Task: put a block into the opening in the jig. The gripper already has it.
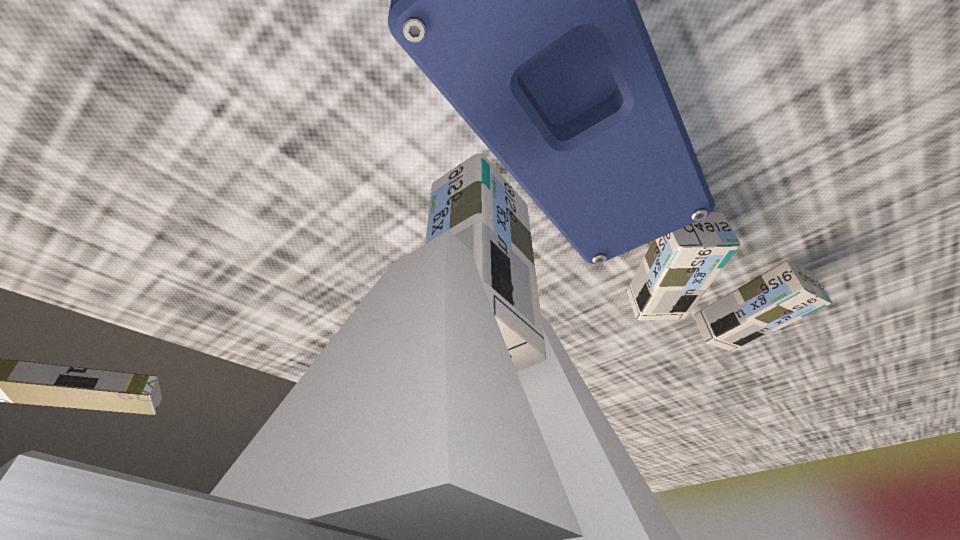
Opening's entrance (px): x=573, y=95
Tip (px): x=480, y=196
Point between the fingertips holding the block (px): x=476, y=292
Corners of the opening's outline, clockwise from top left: x=512, y=80, x=588, y=27, x=629, y=109, x=561, y=149
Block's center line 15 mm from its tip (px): x=480, y=235
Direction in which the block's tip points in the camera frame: [0.00, -0.73, 0.68]
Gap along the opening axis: 13.5 mm
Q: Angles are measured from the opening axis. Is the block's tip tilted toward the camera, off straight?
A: No.
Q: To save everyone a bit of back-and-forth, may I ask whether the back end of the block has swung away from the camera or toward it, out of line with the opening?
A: Toward
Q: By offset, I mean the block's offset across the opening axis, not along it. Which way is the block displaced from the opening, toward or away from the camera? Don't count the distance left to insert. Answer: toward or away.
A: away
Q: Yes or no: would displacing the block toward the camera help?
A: Yes
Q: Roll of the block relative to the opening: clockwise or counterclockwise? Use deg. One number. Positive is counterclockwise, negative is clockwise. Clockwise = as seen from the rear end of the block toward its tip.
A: 2
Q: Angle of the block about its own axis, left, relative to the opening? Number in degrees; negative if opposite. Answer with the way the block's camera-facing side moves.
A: 2
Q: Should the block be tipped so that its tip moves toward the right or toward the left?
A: Its tip should move toward the left.
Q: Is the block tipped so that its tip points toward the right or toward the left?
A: Its tip points toward the right.
